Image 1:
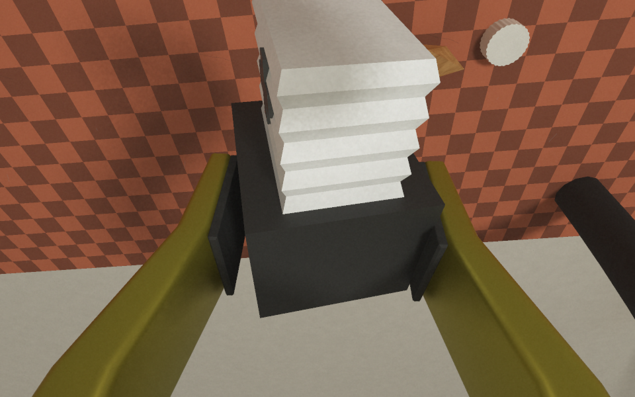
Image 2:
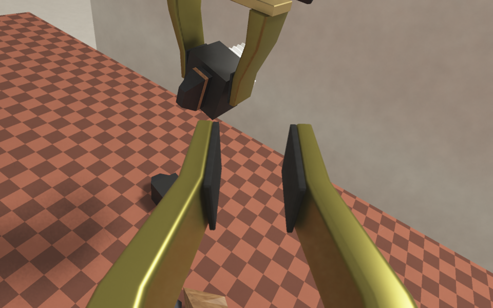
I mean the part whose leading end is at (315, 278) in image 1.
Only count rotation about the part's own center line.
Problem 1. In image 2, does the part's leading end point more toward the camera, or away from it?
Toward

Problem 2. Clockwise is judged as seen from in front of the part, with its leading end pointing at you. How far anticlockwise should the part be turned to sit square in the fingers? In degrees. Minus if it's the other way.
14

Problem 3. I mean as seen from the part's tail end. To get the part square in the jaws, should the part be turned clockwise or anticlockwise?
Clockwise

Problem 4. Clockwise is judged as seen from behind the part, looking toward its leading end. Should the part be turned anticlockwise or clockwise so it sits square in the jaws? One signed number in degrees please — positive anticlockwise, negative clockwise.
-14
